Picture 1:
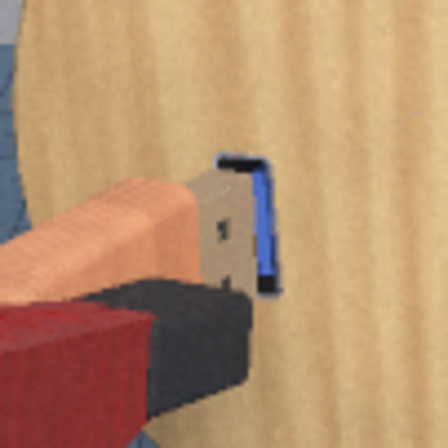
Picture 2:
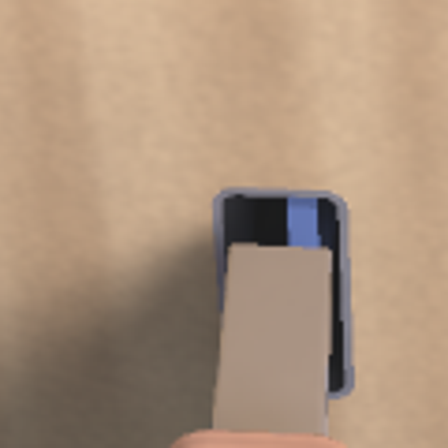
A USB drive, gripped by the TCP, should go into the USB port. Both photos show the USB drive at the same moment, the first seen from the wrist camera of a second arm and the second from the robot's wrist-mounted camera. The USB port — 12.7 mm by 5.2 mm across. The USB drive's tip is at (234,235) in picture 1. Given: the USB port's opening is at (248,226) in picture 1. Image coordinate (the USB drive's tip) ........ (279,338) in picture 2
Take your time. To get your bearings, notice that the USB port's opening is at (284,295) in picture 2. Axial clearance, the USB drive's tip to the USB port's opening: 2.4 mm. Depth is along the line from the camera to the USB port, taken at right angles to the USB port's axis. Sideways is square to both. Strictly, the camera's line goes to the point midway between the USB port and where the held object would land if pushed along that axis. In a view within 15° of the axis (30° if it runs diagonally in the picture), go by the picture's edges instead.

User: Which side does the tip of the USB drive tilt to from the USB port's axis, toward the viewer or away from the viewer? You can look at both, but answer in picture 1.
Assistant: away
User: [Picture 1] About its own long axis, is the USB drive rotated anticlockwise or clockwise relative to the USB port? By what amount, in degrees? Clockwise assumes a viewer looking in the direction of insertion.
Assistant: 3 deg clockwise
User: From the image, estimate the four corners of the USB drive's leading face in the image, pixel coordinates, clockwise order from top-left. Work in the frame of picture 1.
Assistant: (209,167), (254,173), (259,302), (215,294)
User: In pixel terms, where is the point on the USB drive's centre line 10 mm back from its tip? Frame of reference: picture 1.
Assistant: (176,271)
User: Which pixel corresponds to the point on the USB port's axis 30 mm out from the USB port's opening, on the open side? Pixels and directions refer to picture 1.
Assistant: (52,347)
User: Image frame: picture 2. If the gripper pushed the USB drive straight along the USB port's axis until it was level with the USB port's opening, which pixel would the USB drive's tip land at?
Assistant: (284,296)
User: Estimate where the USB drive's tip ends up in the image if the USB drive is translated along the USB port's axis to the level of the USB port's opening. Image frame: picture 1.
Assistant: (248,226)
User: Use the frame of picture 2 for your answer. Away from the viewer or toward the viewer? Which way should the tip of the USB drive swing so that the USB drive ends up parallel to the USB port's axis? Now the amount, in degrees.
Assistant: 1 deg toward
